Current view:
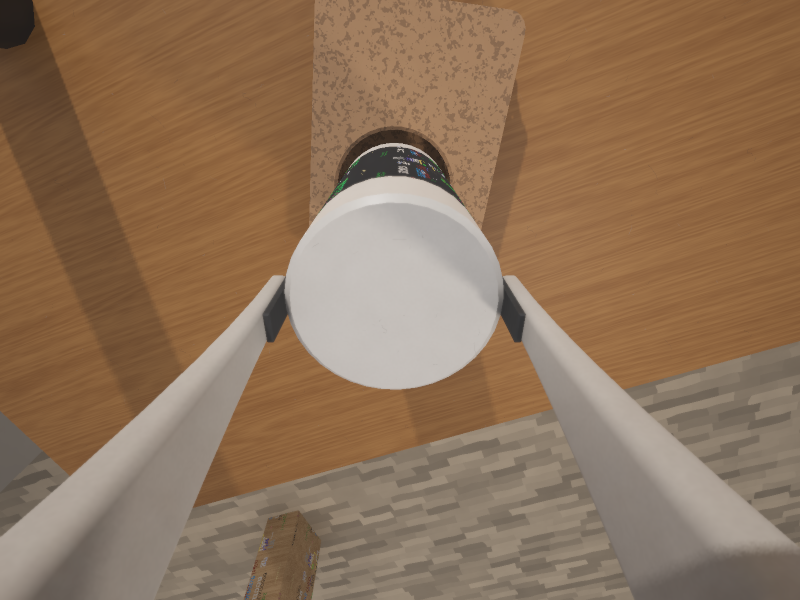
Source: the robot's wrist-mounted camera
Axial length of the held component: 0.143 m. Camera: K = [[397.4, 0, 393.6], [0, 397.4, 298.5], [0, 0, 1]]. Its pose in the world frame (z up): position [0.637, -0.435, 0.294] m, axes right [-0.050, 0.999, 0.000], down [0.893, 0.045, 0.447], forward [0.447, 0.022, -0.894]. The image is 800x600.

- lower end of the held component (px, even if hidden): x=394, y=199
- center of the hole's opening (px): x=394, y=191
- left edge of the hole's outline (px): x=337, y=191
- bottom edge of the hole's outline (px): x=394, y=245
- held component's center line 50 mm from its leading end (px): x=394, y=221
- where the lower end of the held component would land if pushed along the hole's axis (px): x=394, y=196

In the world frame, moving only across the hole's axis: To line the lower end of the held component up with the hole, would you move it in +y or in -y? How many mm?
-y, 0.3 mm

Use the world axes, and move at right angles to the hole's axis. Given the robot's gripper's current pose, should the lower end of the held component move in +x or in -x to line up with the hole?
-x

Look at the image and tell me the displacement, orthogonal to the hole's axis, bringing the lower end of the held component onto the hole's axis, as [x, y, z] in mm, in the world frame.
[-3.1, -0.3, 0.0]

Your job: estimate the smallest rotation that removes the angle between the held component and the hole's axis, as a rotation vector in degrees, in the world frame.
[0, 0, 0]

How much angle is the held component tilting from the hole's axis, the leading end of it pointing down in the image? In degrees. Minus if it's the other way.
0

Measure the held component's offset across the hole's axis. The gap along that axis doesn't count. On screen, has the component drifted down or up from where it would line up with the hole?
Down

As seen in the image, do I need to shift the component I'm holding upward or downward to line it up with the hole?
upward

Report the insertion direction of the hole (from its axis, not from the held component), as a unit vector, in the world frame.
[0.00, 0.00, -1.00]
